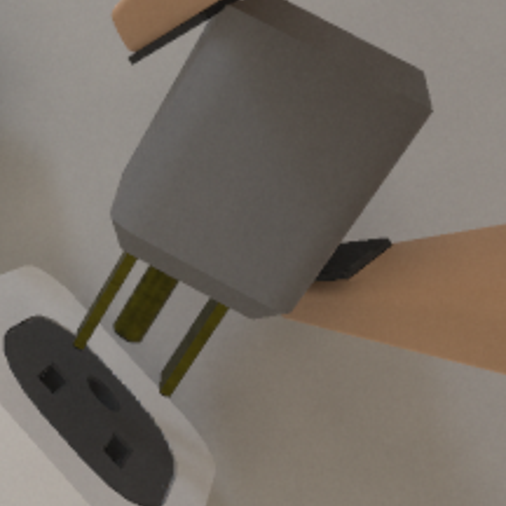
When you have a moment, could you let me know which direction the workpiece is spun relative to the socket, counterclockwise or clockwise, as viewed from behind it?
Counterclockwise

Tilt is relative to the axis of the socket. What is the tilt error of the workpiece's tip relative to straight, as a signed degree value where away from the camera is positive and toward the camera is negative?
+5°

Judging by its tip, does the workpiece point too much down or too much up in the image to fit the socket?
down

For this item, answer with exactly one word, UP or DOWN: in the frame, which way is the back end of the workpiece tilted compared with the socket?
UP

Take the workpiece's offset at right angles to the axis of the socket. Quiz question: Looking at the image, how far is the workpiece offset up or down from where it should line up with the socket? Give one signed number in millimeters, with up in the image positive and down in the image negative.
+3.0 mm

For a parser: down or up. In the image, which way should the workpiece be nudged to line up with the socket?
down

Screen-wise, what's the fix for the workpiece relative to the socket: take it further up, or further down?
Take it further down on the screen.
